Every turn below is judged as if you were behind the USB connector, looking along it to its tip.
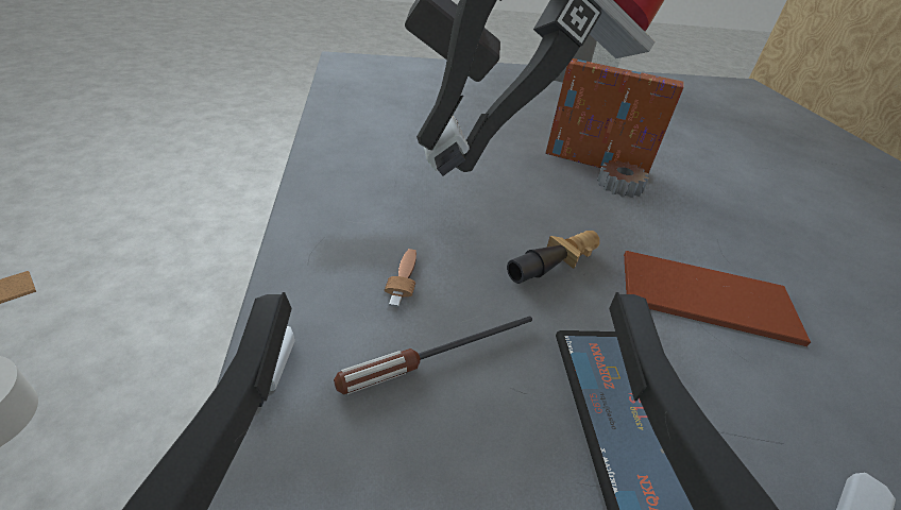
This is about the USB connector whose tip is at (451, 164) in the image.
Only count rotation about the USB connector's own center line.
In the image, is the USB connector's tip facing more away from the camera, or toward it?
Toward
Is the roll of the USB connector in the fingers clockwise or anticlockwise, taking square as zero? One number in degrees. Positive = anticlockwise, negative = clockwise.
19
